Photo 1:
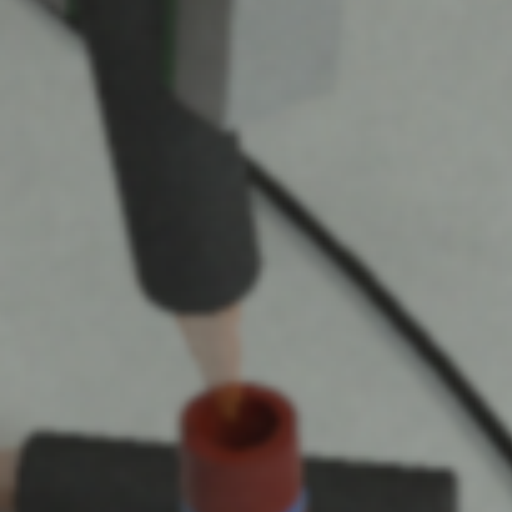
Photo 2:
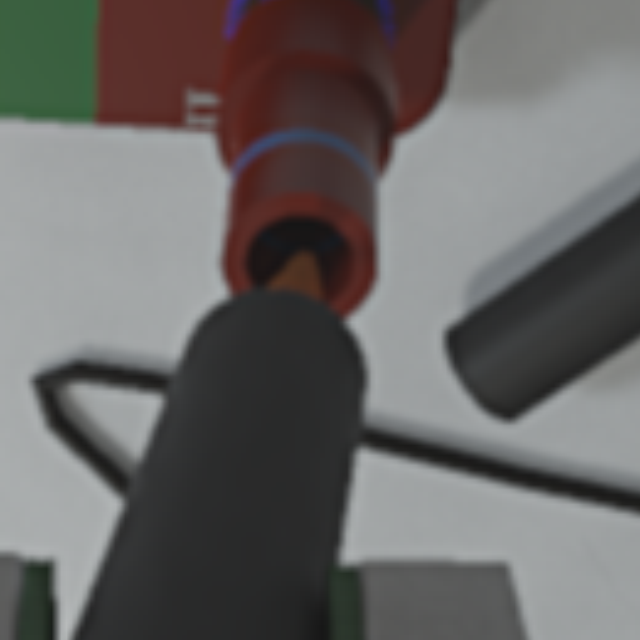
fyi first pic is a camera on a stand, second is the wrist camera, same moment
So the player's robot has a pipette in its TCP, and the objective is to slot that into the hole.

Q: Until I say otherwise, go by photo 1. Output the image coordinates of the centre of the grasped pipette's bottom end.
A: x=228, y=414
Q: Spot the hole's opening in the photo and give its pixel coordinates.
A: x=238, y=422
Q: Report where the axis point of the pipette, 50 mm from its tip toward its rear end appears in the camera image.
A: x=171, y=133
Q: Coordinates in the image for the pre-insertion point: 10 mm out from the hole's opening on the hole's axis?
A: x=234, y=359
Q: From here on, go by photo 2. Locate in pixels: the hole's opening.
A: x=299, y=263
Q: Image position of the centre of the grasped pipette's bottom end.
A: x=304, y=262
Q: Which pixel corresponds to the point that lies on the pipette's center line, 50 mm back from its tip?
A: x=238, y=505
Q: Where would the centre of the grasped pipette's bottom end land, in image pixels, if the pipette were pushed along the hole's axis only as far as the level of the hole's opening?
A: x=305, y=253
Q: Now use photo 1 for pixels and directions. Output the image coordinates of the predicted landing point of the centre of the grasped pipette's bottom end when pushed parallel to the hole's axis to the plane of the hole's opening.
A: x=229, y=424
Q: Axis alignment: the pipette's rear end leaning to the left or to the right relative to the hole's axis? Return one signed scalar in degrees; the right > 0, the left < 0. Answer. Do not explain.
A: -5
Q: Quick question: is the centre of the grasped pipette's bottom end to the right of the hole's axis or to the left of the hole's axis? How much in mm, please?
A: Left, 1.1 mm
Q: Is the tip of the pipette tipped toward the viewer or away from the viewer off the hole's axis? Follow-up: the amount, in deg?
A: Away, 9°
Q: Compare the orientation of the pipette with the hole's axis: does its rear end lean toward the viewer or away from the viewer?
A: Toward
